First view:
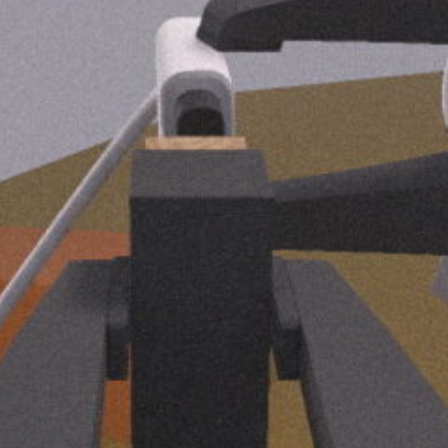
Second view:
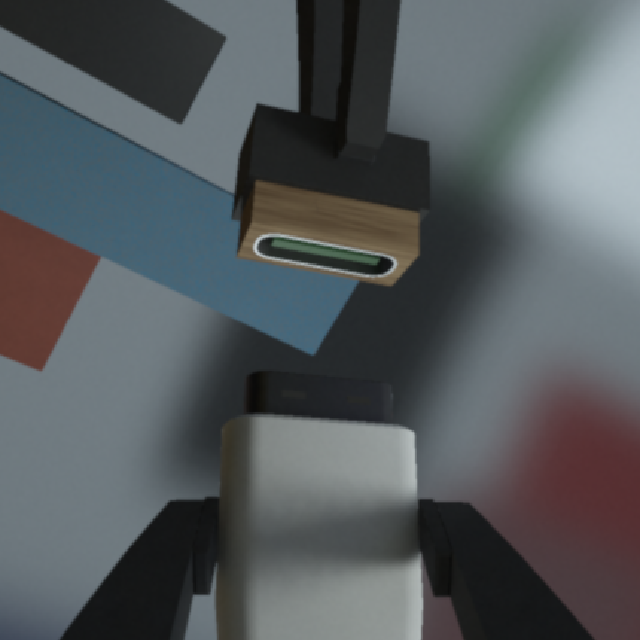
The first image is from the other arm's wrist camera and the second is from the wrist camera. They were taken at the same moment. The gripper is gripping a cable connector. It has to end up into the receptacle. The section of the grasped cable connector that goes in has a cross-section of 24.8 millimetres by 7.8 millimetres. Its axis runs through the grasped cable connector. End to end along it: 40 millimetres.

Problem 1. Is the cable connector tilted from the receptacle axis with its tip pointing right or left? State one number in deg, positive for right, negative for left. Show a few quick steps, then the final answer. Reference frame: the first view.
Tip at (202,176)
30 mm back along its center line: (190,106)
If it were straight, that would be at (196,117)
The difference has a component of 4.8 px left
At about 5.17 px/mm, that's 4.8 / 5.17 = 0.9 mm
Its tail end leans asin(0.9 / 30) = 2° that way, so its tip points right
So: 2
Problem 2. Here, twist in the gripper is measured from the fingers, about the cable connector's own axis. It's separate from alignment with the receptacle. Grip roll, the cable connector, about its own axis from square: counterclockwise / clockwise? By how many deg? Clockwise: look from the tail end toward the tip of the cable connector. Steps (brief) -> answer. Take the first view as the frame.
Across its tip, its midline runs from (178,177) to (225,174)
Square in the fingers, that would run from (179,171) to (224,181)
So it's rolled about 17° clockwise
So: Clockwise, 17°
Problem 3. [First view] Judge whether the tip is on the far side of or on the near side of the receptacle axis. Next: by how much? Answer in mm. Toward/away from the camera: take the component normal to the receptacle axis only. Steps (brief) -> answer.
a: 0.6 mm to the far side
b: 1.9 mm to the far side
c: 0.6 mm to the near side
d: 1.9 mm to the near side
The first view: tip at (202,176), receptacle at (194,239)
The second view: tip at (318,382), receptacle at (325,256)
Let g be the gap along the axis, d the offset away from the first view's camera, and s the offset to the right in the first view
s ≈ 1.9 mm
In the first view it looks 10.1 mm out along the axis: 0.43 g - 0.9 d + 0.01 s = 10.1
In the second view it looks 20.8 mm out along the axis: 0.88 g - 0.16 d - 0.45 s = 20.8
Solving: g = 24.7 mm, d = 0.6 mm
So: a
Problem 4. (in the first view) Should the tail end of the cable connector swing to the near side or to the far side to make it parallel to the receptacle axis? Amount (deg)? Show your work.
Tip at (202,176)
30 mm back along its center line: (190,106)
If it were straight, that would be at (196,117)
The difference has a component of 11.0 px to the near side
At about 4.93 px/mm, that's 11.0 / 4.93 = 2.2 mm
Its tail end leans asin(2.2 / 30) = 4° that way, so its tip points to the far side
So: Far side, 4°
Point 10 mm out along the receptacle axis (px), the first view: (192,210)
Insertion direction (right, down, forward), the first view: [0.00, 0.21, -0.98]
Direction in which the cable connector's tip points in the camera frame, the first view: [0.04, 0.28, -0.96]
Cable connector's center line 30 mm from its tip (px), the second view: (319,573)
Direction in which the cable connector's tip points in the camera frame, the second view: [0.01, -0.93, 0.38]
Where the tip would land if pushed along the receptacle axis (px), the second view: (326,250)
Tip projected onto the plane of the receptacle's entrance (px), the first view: (208,243)
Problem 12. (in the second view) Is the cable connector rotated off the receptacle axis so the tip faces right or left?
Left
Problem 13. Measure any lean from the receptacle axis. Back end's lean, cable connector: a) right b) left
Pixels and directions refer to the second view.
a
